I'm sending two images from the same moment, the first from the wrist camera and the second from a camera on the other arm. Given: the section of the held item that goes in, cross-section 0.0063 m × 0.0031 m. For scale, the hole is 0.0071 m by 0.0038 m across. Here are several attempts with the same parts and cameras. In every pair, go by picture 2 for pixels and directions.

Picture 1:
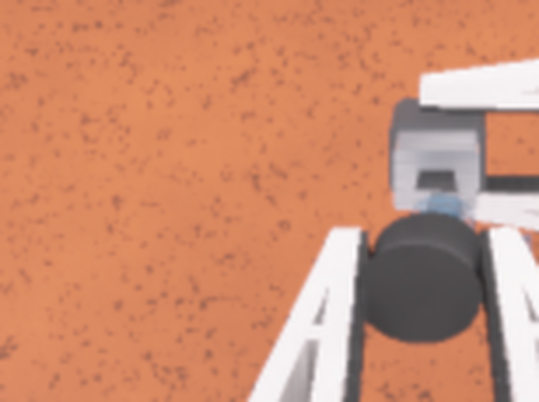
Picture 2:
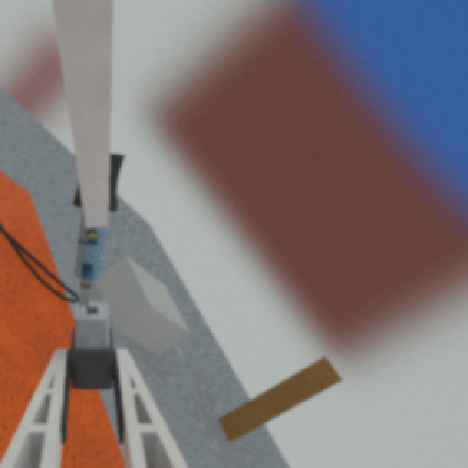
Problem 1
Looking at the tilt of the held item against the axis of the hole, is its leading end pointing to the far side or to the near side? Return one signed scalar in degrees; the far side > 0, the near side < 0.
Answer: -4

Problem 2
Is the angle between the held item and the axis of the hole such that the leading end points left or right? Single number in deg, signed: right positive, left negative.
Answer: -7

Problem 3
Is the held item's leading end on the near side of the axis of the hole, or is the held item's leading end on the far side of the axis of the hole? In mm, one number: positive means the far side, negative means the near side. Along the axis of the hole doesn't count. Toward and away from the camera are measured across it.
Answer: -2

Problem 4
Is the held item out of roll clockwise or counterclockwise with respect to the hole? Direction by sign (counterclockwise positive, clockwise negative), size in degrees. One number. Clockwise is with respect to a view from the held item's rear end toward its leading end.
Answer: 0

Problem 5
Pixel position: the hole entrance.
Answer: [91, 310]

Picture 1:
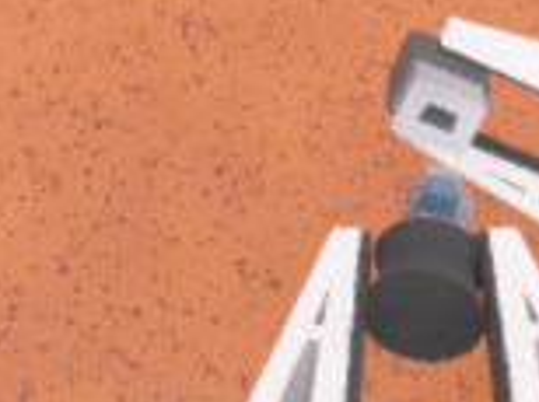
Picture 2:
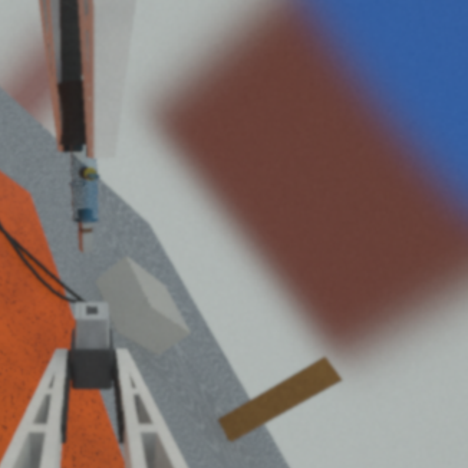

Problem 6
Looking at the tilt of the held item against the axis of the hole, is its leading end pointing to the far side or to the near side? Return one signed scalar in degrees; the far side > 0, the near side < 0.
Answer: -4

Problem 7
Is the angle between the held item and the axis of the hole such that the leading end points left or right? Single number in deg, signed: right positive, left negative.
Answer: +1

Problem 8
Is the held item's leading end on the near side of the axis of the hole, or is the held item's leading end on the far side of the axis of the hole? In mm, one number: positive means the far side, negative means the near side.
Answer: -1

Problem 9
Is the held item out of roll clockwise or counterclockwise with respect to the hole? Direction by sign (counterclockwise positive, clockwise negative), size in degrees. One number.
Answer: +12

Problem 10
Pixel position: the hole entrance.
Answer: [91, 310]

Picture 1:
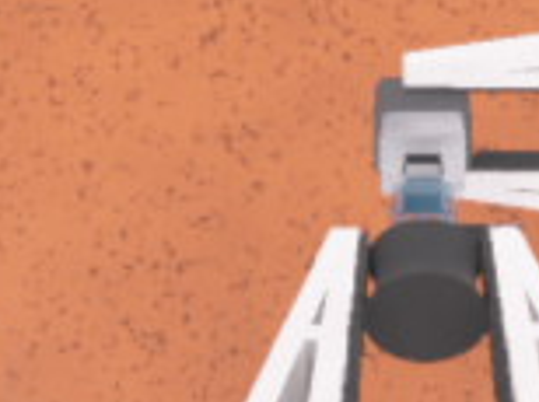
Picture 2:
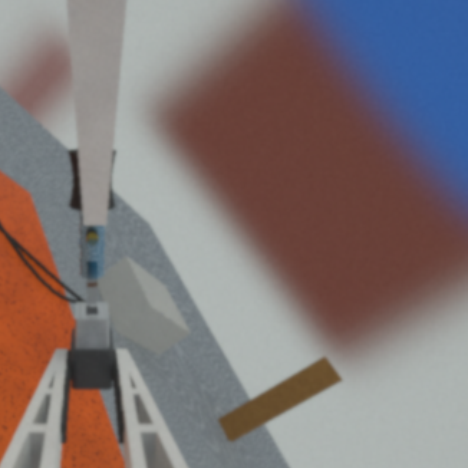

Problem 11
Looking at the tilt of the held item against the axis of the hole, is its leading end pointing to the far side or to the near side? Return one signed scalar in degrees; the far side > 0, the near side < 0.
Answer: 0

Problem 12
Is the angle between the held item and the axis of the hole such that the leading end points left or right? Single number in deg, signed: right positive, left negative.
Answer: 0

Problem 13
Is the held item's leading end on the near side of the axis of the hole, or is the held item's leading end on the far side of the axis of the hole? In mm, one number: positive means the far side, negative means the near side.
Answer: 0

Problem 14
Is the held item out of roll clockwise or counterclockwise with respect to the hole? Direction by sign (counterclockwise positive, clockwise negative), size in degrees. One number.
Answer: 0

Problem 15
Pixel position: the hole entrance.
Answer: [91, 310]

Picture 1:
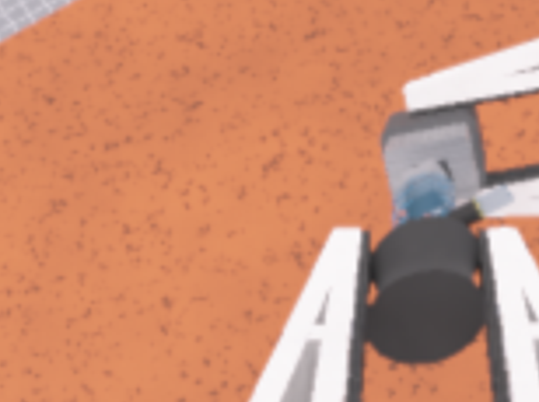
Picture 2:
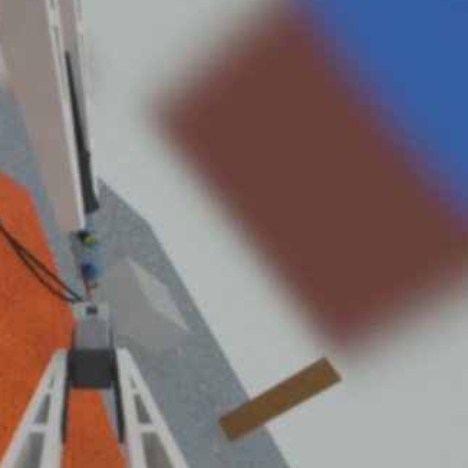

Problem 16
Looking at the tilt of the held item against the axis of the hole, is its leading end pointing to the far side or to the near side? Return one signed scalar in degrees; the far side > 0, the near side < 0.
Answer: +2

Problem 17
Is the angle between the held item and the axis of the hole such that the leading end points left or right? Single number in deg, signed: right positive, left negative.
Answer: +10

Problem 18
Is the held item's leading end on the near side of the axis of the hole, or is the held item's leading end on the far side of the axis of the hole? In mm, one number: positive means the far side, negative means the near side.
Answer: +1

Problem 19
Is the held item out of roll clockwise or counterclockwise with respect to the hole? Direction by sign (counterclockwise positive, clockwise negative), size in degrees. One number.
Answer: +17

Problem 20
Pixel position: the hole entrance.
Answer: [91, 310]

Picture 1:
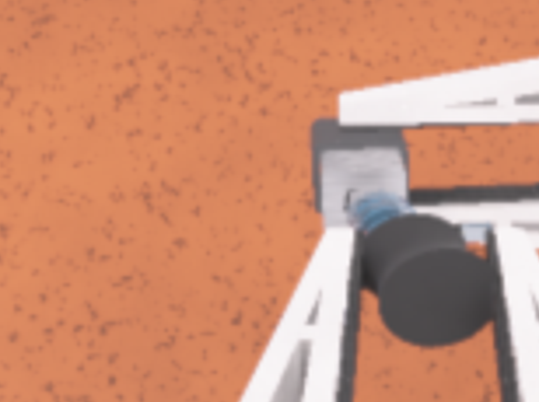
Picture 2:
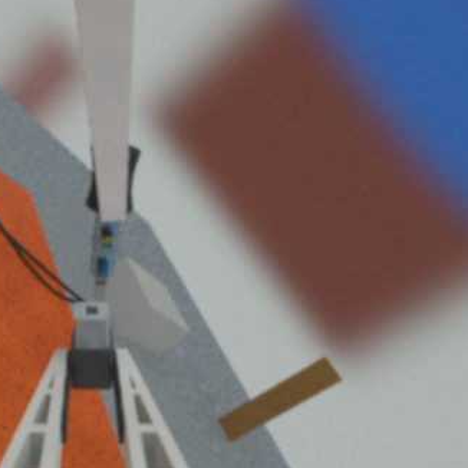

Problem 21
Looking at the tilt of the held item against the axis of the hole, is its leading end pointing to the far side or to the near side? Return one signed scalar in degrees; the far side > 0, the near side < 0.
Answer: +8

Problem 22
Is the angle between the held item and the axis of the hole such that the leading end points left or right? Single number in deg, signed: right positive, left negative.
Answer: -5

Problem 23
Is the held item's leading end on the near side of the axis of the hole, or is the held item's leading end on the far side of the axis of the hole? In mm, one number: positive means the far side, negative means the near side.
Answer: 0

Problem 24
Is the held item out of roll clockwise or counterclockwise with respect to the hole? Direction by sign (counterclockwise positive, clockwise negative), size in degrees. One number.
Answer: 0

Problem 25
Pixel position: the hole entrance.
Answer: [91, 310]
